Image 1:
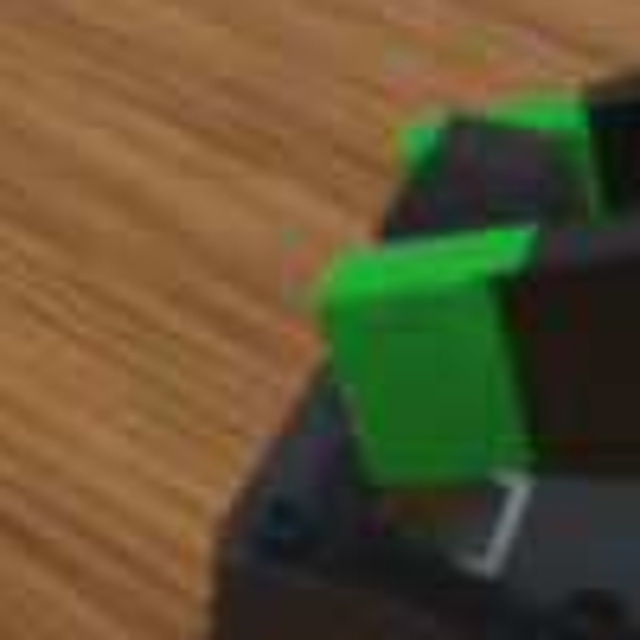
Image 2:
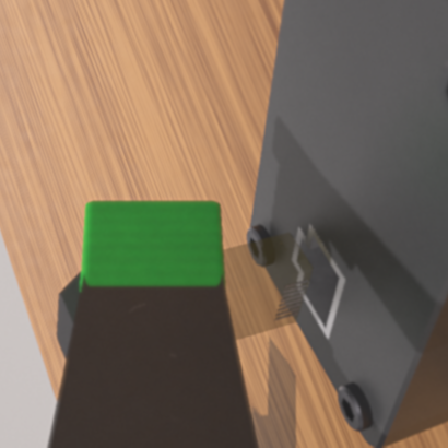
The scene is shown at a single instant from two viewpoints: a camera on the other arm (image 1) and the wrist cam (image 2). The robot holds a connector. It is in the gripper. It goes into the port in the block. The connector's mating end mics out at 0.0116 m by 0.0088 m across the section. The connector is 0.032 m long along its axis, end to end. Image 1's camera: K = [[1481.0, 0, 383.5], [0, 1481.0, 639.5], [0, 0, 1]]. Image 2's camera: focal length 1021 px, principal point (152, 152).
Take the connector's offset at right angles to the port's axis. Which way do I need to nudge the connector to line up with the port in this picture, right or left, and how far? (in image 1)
Right, 3.6 mm
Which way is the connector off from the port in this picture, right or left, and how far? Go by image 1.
Left, 3.6 mm
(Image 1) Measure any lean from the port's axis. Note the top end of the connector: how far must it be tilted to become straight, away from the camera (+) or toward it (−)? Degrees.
-6°
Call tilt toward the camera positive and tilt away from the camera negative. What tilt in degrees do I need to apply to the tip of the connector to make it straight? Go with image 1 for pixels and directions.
-6°
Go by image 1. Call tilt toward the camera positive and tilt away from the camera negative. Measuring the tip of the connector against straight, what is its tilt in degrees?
+6°
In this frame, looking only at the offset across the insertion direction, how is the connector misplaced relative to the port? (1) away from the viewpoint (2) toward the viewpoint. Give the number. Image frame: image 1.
2
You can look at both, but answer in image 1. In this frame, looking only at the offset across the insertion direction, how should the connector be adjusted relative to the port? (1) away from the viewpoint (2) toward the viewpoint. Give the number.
1
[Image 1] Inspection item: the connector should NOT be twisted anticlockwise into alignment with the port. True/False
True
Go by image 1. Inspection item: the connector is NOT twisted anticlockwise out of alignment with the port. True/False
False
